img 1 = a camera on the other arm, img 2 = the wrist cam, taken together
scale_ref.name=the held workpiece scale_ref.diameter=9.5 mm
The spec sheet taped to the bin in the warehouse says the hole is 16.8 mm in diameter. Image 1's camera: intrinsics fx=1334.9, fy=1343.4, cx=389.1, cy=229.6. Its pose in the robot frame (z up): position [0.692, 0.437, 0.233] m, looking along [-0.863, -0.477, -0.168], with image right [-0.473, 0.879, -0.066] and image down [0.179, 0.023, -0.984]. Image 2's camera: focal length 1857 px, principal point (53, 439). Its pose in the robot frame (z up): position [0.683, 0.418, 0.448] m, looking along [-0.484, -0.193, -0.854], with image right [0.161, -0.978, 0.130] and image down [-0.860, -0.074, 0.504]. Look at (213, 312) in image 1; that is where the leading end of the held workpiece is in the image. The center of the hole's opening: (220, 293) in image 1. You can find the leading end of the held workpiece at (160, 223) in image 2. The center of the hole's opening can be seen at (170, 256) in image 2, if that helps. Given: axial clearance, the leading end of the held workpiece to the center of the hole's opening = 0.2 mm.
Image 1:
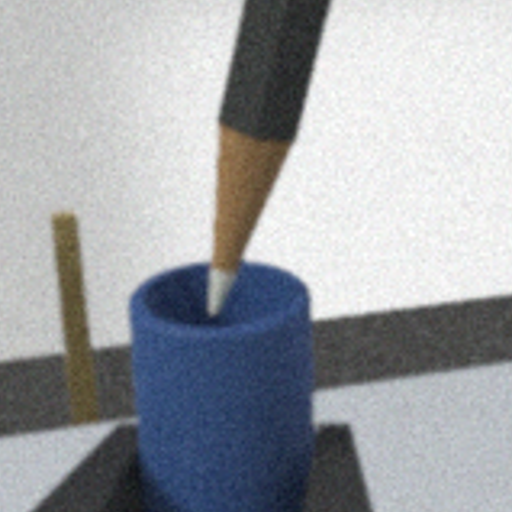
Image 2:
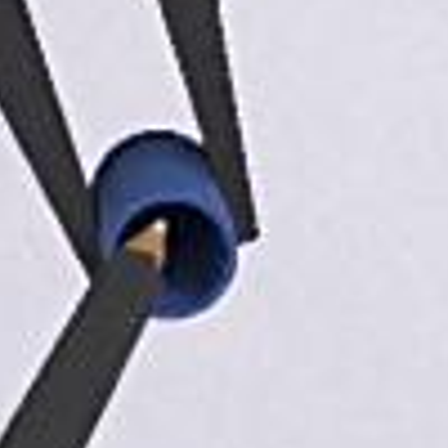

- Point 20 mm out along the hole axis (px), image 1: (211, 117)
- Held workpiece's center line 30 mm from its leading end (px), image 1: (279, 40)
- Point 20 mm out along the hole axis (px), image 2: (179, 293)
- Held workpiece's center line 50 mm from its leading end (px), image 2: (85, 363)
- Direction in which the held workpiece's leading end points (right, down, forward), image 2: [0.23, -0.44, 0.87]
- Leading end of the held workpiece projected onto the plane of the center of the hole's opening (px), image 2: (160, 223)
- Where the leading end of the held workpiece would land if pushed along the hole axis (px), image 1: (213, 314)
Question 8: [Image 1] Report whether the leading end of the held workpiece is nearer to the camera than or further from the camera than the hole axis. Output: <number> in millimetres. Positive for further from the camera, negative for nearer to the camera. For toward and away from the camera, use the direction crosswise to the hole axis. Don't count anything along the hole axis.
-5.2
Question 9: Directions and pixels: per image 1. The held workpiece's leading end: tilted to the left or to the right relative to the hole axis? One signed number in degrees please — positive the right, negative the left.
-15
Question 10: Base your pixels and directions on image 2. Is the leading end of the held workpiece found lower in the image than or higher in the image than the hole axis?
Higher
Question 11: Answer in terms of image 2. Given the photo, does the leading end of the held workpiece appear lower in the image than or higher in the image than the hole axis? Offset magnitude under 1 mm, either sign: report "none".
Higher
